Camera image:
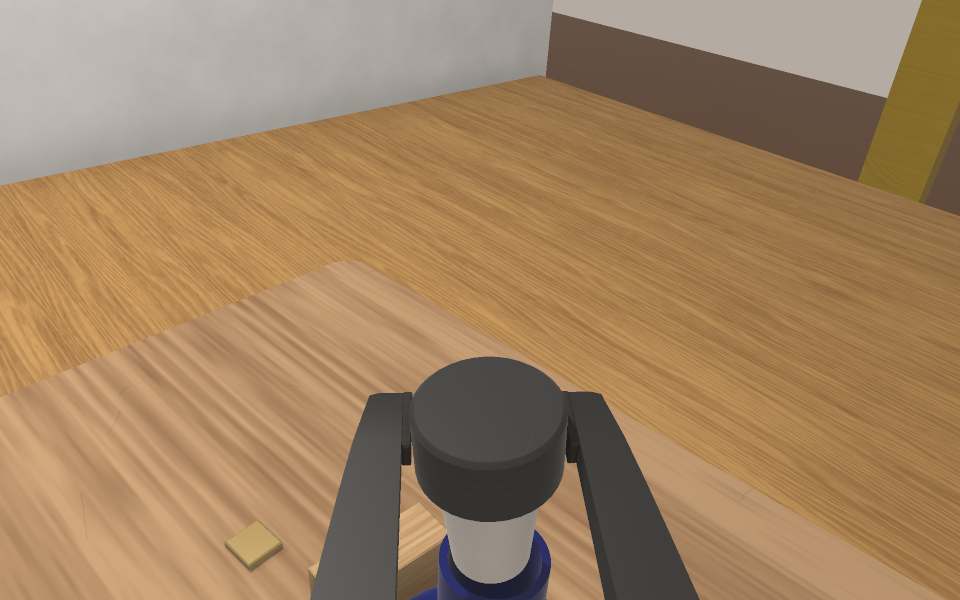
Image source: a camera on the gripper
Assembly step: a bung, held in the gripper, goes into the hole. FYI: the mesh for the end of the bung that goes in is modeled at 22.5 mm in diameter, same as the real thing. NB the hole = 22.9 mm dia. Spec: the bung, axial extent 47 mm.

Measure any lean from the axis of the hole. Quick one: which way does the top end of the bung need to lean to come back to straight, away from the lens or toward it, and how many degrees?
Away from the lens, 4°
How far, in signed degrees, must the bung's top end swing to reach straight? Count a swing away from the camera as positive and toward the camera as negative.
+4°
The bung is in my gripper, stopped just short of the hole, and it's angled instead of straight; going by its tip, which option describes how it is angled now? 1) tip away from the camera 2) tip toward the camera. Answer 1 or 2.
1
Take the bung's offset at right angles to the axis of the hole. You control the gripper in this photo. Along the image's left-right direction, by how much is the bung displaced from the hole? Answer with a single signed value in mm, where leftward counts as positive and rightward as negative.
+1.2 mm
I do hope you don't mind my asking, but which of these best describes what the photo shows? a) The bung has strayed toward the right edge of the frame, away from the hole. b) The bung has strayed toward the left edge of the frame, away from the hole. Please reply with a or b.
b
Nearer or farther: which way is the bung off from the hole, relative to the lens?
Nearer
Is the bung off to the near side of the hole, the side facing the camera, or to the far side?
near
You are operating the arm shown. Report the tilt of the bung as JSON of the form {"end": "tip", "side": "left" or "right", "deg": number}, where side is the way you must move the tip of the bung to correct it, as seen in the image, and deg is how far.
{"end": "tip", "side": "left", "deg": 4}
